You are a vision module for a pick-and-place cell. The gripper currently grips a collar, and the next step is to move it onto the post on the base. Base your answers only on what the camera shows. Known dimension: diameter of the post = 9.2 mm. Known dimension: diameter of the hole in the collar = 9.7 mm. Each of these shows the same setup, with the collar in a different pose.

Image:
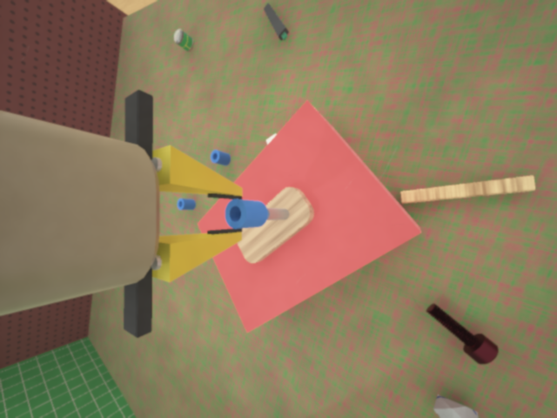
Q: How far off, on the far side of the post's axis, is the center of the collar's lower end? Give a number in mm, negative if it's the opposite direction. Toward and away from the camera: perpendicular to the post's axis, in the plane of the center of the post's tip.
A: 0.1

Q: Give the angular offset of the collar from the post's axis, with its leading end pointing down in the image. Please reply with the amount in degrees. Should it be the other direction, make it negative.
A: 0

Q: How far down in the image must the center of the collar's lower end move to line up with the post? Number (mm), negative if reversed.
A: 0.1

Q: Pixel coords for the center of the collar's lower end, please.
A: [257, 214]

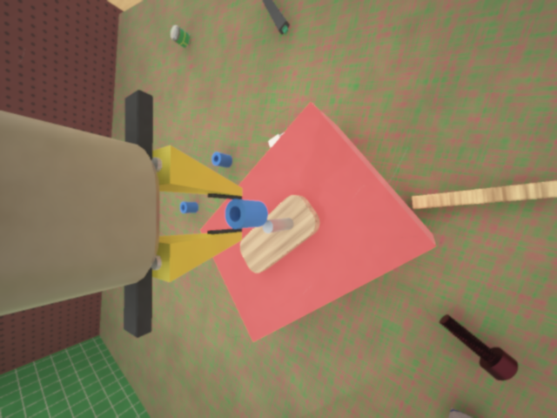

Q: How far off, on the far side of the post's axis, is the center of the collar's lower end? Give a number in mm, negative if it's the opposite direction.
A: 5.2

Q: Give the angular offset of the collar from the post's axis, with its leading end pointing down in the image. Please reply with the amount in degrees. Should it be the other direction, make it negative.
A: 2

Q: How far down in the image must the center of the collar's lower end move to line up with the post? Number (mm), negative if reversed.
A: 9.3

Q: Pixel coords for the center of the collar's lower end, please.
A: [257, 213]

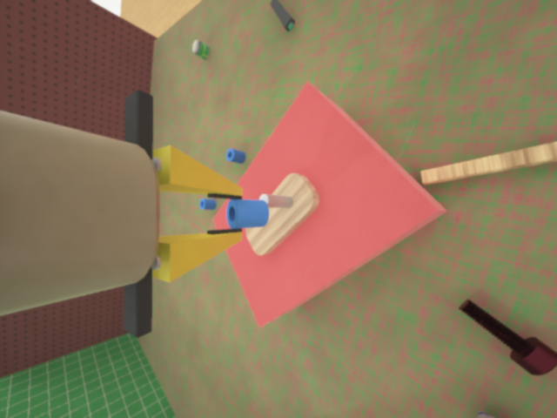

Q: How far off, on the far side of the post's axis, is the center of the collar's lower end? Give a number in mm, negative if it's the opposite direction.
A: -3.8

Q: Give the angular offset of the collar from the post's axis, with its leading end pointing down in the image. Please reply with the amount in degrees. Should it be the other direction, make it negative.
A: -1

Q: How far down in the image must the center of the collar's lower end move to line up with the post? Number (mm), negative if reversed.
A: -8.7

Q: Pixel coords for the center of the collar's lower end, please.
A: [262, 213]

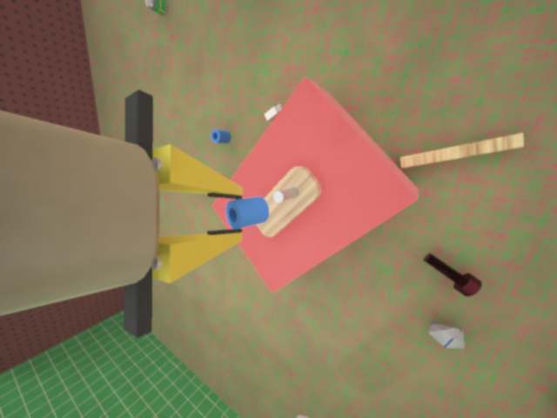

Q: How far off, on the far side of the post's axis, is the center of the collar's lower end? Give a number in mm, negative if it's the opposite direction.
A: -4.7

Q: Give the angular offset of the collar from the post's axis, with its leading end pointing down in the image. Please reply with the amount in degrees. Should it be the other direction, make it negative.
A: 5

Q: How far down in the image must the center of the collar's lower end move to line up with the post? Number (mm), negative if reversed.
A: -5.1

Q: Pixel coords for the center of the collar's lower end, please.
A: [261, 209]

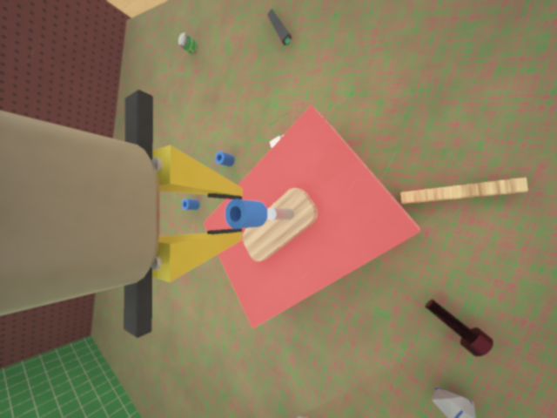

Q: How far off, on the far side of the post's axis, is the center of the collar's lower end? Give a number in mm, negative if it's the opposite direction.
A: 0.0

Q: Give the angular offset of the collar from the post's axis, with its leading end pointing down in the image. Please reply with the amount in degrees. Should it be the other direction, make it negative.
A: 0

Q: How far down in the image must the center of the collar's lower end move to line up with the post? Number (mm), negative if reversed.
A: 0.0

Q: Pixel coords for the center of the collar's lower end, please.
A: [257, 214]

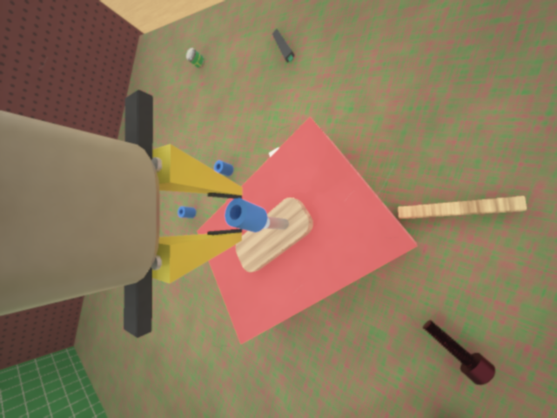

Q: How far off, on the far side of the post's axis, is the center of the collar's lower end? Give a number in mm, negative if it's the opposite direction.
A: -1.5

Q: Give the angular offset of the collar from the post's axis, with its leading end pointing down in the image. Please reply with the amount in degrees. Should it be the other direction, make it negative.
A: 8

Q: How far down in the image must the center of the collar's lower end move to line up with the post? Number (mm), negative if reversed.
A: 1.5

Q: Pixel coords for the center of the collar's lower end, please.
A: [256, 219]

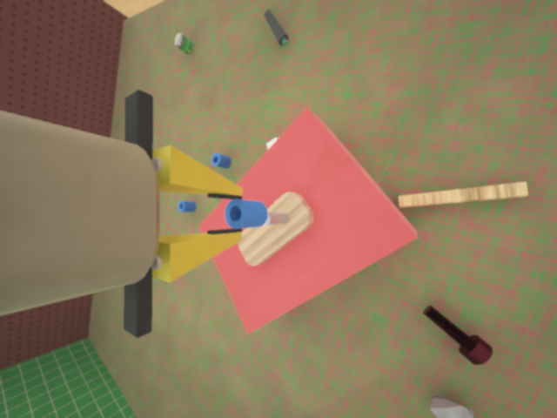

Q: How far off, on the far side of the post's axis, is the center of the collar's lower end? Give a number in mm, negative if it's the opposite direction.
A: -1.6

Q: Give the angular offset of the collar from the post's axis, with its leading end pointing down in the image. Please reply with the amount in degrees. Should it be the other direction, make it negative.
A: 0

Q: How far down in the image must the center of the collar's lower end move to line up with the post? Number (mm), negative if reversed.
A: 3.6

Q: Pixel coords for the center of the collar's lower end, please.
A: [257, 214]

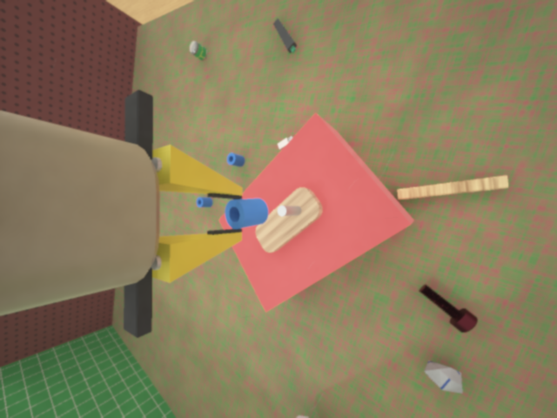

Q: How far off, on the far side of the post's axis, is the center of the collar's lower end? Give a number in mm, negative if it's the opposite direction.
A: -9.1

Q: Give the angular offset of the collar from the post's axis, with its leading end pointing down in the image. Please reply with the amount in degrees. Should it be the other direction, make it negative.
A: -4

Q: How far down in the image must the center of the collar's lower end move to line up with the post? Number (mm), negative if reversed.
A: 0.2

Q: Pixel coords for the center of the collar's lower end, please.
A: [258, 211]
